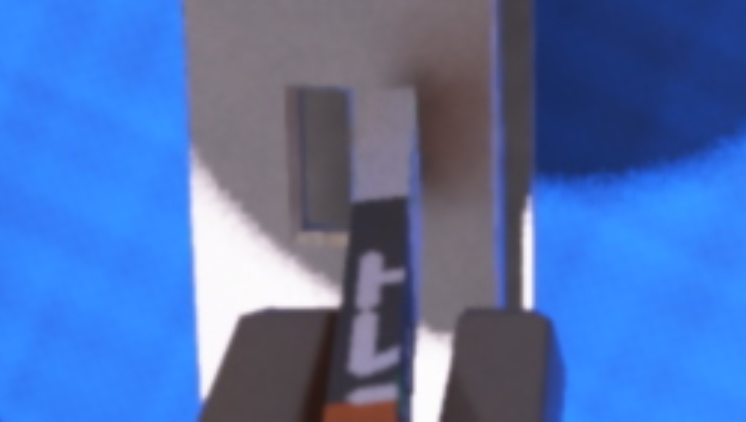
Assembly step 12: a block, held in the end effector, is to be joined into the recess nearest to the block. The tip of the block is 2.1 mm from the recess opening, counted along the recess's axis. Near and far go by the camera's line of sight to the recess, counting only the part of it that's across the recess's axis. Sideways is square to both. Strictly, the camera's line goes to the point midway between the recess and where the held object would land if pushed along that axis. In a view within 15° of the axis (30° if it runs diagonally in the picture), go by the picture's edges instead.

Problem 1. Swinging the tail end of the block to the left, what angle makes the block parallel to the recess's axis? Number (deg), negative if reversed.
+13
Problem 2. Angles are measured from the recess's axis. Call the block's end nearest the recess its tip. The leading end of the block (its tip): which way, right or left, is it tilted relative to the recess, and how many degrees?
Left, 13°
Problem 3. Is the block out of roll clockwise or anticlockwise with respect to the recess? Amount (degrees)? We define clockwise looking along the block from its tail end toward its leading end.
Anticlockwise, 2 deg
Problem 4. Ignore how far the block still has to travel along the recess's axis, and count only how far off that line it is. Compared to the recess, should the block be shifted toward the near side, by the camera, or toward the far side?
Toward the far side, 6 mm.
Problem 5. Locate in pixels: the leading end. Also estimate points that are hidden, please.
(395, 157)
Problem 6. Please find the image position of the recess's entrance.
(321, 166)
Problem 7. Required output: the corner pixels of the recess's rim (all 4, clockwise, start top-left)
(293, 92), (345, 95), (349, 238), (298, 235)
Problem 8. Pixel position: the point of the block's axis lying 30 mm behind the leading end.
(379, 348)
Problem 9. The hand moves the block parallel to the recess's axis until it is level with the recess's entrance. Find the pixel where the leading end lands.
(402, 147)
